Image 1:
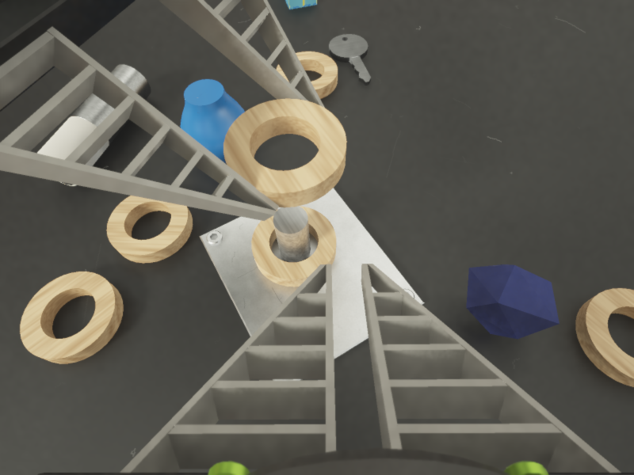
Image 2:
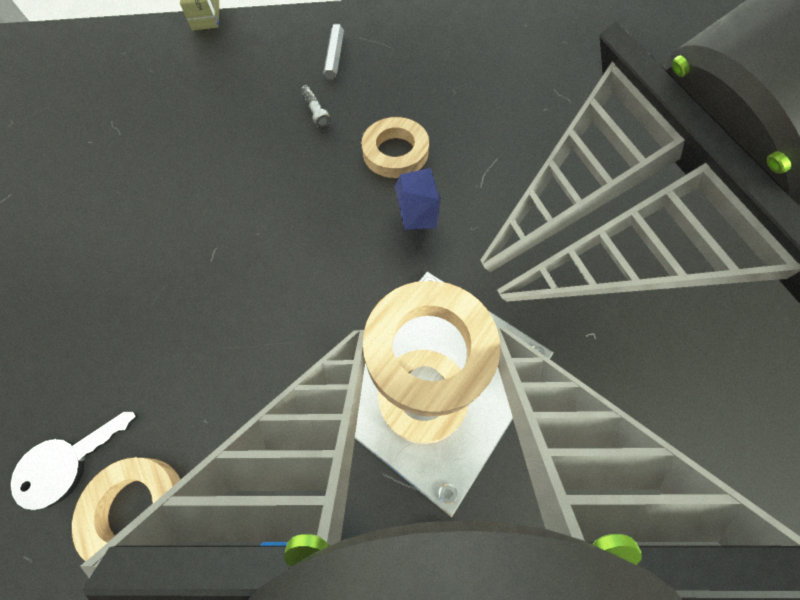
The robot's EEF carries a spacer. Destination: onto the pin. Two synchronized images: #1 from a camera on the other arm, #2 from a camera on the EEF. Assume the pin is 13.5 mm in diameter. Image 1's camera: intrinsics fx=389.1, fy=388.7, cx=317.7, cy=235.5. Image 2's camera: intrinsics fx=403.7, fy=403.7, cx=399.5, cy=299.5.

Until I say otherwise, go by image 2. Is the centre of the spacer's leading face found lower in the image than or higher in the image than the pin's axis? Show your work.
Bottom at (429, 350), pin at (425, 384)
Gap along the axis ≈ 34.3 mm
Pushed straight on, it lands at (424, 378)
Its miss has a component of 6.0 px up in the image
Scale that way ≈ 2.81 px/mm
Offset = 6.0 / 2.81 = 2.1 mm
So: higher

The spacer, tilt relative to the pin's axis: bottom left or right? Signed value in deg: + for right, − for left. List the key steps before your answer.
Bottom at (429, 350)
10 mm back along its center line: (432, 338)
If it were straight, that would be at (431, 339)
The difference has a component of 1.6 px right
At about 3.92 px/mm, that's 1.6 / 3.92 = 0.4 mm
Its tail end leans asin(0.4 / 10) = 2° that way, so its bottom points left
So: -2

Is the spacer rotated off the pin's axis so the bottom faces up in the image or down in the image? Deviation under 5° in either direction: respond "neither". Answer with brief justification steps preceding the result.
Bottom at (429, 350)
10 mm back along its center line: (432, 338)
If it were straight, that would be at (431, 339)
The difference has a component of 0.9 px up in the image
At about 3.73 px/mm, that's 0.9 / 3.73 = 0.2 mm
Its tail end leans asin(0.2 / 10) = 1° that way, so its bottom points down in the image
So: neither
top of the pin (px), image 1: (290, 219)
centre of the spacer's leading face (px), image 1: (287, 159)
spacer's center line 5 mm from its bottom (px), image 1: (285, 148)
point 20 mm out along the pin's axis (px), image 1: (285, 186)
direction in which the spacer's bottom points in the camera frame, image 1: [0.02, 0.48, 0.88]
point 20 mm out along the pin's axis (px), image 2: (427, 370)
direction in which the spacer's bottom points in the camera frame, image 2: [-0.02, 0.43, 0.90]
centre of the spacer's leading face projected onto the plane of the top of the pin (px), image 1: (295, 220)

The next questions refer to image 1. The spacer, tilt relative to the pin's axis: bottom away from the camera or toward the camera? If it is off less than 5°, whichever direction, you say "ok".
ok

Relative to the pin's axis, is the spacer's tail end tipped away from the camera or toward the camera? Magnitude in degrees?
3° toward

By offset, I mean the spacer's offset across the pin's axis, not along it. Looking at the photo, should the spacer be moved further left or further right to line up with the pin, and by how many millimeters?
Further left, 1.9 mm

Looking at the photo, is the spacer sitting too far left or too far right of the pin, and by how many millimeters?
Too far right, 1.9 mm
